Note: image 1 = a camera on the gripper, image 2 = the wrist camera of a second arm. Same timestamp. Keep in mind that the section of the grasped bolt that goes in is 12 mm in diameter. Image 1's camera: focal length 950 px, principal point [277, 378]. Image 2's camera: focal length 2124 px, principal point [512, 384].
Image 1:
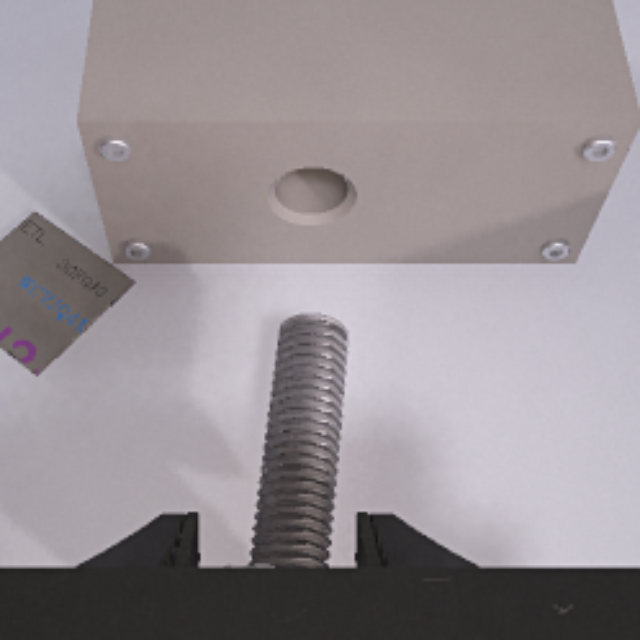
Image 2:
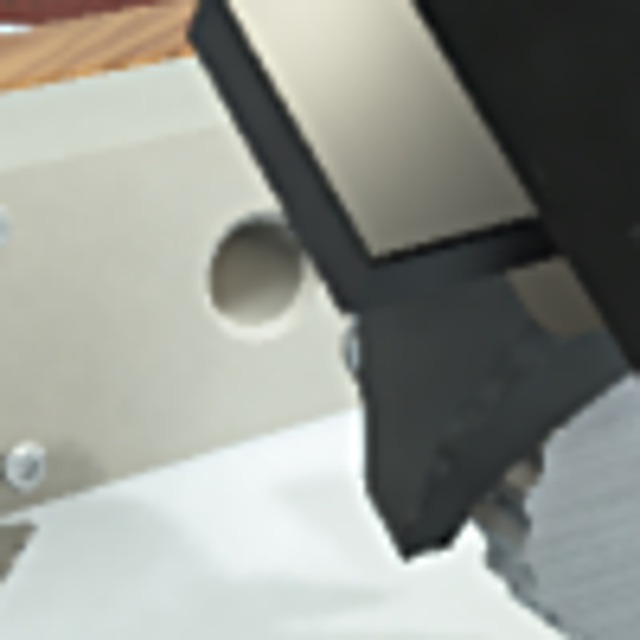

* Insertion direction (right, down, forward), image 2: [-0.58, -0.26, 0.77]
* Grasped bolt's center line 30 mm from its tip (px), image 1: [296, 498]
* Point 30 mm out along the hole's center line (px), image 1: [314, 341]
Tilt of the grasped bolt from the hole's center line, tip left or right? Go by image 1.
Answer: Right
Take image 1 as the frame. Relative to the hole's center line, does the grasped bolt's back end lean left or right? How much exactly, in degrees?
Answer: Left, 6°
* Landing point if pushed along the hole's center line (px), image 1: [311, 201]
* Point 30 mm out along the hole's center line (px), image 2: [400, 338]
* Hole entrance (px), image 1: [311, 197]
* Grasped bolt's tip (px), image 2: [388, 341]
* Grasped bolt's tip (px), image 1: [314, 331]
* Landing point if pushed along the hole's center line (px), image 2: [263, 283]
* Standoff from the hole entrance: 27 mm
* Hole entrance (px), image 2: [263, 275]
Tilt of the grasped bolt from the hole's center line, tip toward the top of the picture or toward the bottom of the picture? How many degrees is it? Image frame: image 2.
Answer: Up, 3°
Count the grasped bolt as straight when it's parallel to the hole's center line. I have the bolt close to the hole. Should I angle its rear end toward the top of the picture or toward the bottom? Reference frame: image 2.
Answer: Top
